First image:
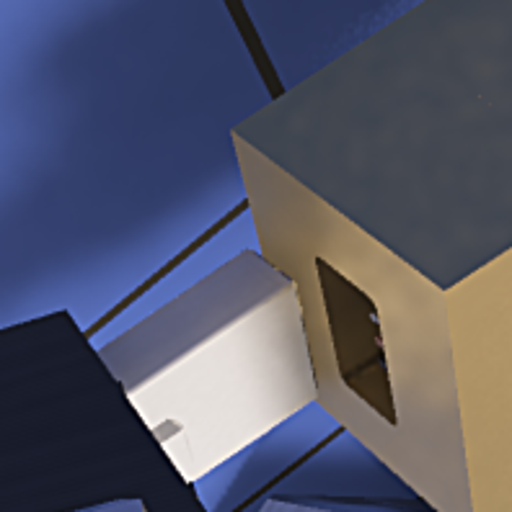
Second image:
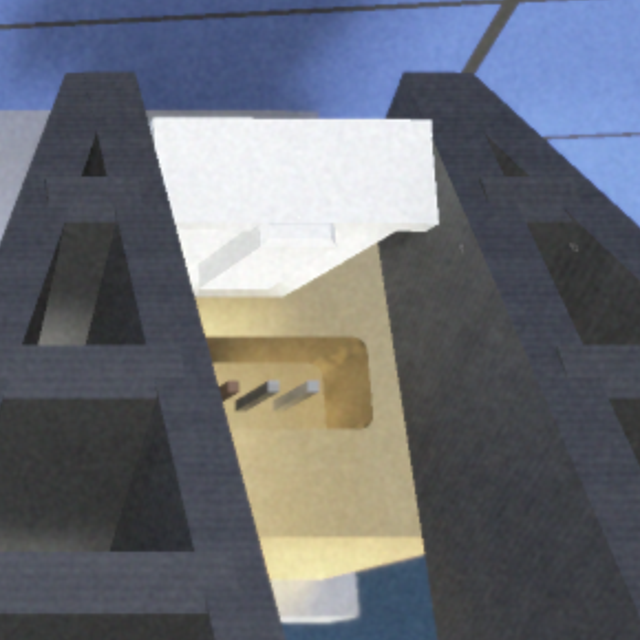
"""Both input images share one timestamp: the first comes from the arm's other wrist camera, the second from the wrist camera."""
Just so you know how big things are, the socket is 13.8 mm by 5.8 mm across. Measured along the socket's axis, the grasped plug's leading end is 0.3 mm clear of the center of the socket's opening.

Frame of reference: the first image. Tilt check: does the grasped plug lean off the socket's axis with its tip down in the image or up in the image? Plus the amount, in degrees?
1.1 degrees up
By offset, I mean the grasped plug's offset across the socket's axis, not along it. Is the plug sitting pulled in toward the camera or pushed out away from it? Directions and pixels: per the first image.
Pushed out away from the camera, 8.2 mm.
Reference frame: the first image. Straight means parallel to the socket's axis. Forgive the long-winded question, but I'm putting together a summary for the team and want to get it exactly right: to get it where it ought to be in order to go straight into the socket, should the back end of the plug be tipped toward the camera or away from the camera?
Away
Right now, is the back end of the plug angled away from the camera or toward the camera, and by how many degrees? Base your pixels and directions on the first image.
Toward the camera, 1.8 degrees
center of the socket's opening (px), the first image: (357, 343)
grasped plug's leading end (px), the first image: (286, 322)
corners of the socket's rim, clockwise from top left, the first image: (313, 251), (375, 301), (398, 430), (341, 380)
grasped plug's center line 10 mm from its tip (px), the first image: (167, 403)
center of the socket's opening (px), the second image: (259, 382)
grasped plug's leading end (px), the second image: (181, 258)
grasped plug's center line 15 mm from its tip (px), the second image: (246, 208)
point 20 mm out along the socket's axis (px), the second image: (359, 321)
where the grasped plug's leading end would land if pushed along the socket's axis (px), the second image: (180, 259)
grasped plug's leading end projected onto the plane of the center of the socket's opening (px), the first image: (289, 319)
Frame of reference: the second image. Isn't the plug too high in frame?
Yes
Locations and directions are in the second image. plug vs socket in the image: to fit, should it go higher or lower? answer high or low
low
